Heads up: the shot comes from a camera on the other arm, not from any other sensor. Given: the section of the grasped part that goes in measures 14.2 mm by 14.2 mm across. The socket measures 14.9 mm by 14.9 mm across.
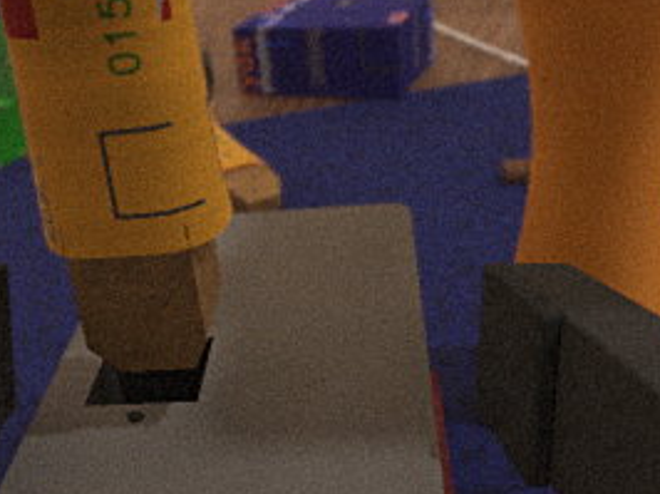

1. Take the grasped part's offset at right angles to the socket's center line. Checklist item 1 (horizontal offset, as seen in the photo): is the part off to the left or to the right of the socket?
Right

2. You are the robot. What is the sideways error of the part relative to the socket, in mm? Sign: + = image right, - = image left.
+2 mm

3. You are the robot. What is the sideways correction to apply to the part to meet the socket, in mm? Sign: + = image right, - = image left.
-2 mm

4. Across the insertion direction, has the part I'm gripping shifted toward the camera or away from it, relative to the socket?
It has shifted toward the camera.

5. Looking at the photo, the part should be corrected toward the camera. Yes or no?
No

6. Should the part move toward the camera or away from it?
away
